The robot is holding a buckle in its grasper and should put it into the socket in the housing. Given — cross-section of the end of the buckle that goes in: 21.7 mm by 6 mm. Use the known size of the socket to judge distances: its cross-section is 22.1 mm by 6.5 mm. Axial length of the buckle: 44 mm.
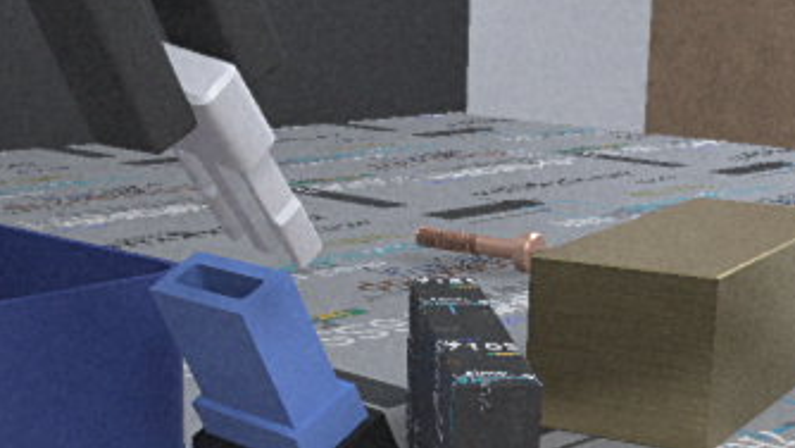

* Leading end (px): (275, 242)
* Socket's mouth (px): (218, 281)
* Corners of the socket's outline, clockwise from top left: (171, 281), (194, 262), (266, 280), (242, 300)
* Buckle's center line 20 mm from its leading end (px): (229, 167)
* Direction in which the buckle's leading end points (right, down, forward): [0.34, 0.58, 0.74]
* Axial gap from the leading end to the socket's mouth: 10.5 mm
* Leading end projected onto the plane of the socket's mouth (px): (296, 289)

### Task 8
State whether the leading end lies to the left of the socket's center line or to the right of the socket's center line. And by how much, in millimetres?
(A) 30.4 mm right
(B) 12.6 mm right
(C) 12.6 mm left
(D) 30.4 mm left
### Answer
B

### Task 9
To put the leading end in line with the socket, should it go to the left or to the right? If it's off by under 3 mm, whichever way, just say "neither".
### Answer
Left

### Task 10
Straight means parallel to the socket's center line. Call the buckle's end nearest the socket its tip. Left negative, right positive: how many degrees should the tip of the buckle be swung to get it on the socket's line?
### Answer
-6°

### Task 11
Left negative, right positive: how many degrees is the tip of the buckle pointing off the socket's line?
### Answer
6°

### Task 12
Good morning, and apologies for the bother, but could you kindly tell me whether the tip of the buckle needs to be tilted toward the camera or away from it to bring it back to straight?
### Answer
Toward

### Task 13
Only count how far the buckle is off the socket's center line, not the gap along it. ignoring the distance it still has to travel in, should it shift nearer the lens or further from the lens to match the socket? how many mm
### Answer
further from the lens, 15.6 mm

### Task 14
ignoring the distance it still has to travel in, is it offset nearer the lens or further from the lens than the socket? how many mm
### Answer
nearer the lens, 15.6 mm
